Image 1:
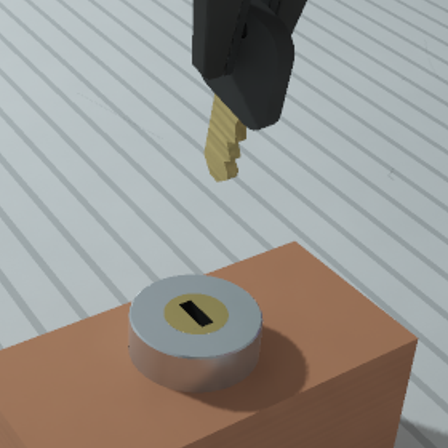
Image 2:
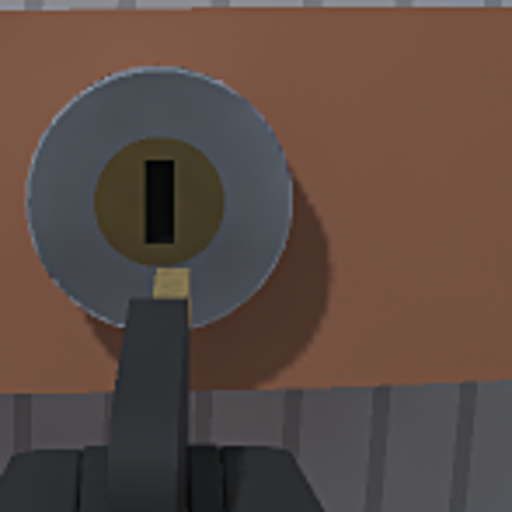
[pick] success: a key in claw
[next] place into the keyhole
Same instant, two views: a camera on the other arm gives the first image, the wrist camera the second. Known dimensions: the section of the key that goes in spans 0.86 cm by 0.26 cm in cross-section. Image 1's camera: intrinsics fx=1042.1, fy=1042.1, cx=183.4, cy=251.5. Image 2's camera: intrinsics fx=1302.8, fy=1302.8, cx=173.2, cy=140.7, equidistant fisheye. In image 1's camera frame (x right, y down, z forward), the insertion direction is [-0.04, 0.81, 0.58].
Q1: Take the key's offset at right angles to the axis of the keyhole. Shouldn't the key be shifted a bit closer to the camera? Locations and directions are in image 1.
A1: No
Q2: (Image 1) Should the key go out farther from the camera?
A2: Yes
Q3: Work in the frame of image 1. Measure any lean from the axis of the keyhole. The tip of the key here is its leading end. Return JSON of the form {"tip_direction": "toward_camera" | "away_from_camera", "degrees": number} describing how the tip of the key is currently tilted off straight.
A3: {"tip_direction": "away_from_camera", "degrees": 13}
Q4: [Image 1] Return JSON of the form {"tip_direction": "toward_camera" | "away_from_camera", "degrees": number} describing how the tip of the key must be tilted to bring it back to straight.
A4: {"tip_direction": "toward_camera", "degrees": 13}
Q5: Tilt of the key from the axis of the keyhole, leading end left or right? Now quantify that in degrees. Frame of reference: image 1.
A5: Left, 5°
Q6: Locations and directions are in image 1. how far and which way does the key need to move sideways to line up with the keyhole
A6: 3 mm left
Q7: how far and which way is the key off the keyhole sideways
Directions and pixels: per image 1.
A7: 3 mm right
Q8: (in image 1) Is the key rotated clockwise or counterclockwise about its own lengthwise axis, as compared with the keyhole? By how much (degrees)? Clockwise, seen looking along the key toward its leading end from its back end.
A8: 0°
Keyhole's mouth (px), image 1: (196, 313)
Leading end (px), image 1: (218, 176)
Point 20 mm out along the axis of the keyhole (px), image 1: (200, 240)
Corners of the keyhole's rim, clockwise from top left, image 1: (178, 304), (190, 300), (214, 322), (201, 327)
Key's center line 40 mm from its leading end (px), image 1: (251, 11)
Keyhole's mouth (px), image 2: (159, 202)
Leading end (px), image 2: (175, 300)
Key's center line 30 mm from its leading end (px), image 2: (156, 500)
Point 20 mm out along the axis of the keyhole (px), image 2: (161, 227)
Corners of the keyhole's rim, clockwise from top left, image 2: (143, 160), (173, 160), (174, 243), (145, 243)
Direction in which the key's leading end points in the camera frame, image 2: [0.04, -0.31, 0.95]
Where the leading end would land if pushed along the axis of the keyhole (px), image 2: (167, 233)
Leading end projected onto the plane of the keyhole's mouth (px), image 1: (208, 321)
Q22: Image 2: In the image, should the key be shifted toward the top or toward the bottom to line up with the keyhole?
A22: Toward the top
